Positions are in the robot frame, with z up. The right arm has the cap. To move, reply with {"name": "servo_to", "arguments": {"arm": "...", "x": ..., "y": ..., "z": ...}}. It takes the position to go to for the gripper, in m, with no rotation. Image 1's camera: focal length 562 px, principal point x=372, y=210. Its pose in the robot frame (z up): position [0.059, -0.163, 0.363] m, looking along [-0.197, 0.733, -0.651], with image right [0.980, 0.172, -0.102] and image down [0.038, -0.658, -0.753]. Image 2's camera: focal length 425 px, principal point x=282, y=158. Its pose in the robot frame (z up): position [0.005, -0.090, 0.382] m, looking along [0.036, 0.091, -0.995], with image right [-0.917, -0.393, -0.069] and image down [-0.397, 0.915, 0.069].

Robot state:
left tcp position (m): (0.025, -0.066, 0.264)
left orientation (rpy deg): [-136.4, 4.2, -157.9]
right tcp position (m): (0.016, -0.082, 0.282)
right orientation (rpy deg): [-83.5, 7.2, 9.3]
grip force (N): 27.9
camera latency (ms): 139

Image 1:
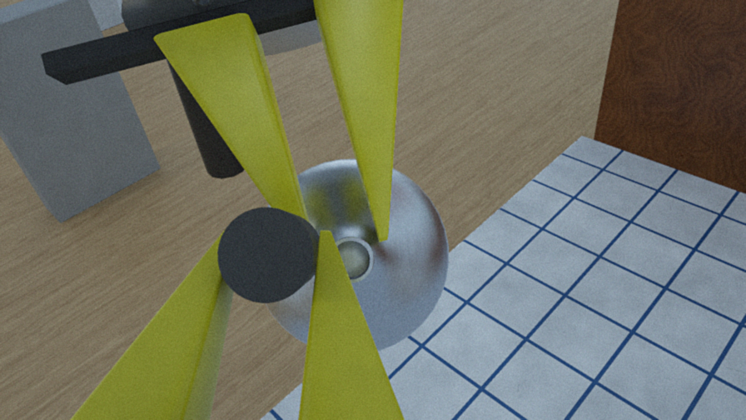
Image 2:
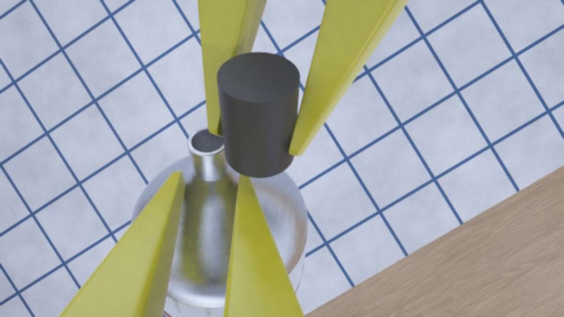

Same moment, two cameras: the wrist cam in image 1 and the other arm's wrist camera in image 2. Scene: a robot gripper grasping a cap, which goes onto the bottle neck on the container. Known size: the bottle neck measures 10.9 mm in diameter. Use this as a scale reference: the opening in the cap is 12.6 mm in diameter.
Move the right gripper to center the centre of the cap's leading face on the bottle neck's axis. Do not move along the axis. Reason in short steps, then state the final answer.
Now at (0.016, -0.082, 0.282)
Move by (0.015, 0.002, -0.003)
x: 0.016 + 0.015 = 0.031
y: -0.082 + 0.002 = -0.080
z: 0.282 - 0.003 = 0.279
Final answer: {"name": "servo_to", "arguments": {"arm": "right", "x": 0.031, "y": -0.080, "z": 0.279}}

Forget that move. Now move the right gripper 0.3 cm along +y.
{"name": "servo_to", "arguments": {"arm": "right", "x": 0.016, "y": -0.079, "z": 0.282}}
